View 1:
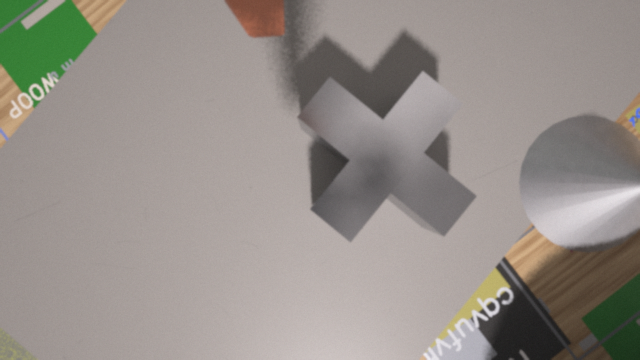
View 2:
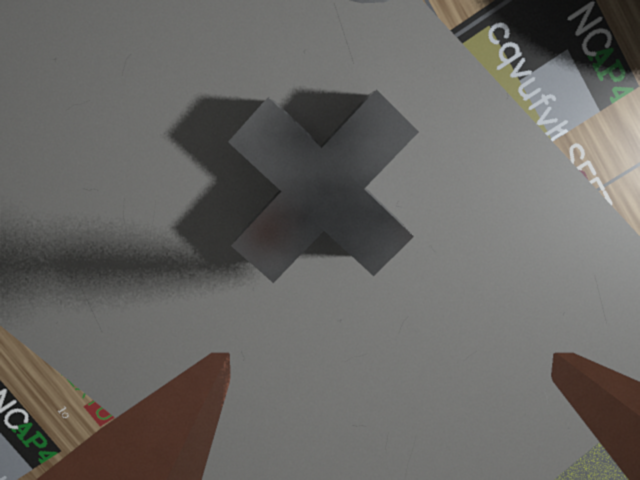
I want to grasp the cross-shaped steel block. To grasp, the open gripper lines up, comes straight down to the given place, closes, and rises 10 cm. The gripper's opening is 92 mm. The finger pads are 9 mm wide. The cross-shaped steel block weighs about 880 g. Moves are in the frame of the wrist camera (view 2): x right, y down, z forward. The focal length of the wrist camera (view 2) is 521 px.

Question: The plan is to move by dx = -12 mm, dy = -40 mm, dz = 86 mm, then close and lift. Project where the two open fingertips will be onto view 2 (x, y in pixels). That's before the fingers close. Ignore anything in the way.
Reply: (235, 230) and (439, 230)

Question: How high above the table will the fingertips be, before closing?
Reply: 12 mm

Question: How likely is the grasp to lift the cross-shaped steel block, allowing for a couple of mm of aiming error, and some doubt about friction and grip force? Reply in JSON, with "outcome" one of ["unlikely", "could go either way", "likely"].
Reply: {"outcome": "could go either way"}
